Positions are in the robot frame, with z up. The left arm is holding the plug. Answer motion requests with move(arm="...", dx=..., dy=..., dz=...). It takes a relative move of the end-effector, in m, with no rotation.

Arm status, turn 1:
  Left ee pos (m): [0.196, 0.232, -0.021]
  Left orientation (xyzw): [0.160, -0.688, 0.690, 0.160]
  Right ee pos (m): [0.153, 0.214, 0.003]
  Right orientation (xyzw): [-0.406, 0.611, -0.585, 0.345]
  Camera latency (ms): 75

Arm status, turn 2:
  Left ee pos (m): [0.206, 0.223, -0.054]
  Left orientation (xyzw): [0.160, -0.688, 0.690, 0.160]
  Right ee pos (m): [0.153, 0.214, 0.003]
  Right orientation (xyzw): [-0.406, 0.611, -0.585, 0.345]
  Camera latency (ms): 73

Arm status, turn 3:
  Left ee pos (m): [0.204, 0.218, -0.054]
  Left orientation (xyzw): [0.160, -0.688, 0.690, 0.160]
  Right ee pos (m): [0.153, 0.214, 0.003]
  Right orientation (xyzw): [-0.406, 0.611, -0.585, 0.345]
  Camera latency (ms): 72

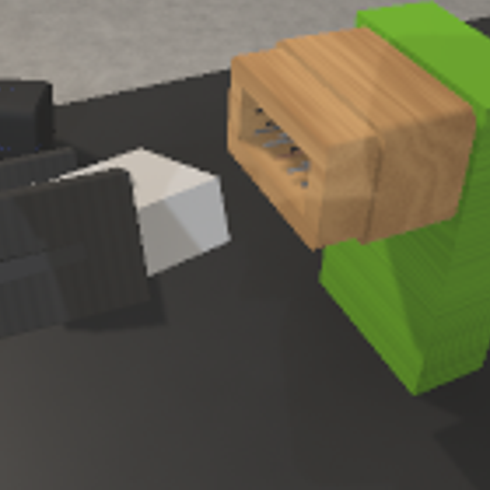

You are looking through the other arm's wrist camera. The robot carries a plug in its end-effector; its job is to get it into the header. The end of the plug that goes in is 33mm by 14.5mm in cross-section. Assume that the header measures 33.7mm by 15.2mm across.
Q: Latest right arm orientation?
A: [-0.406, 0.611, -0.585, 0.345]
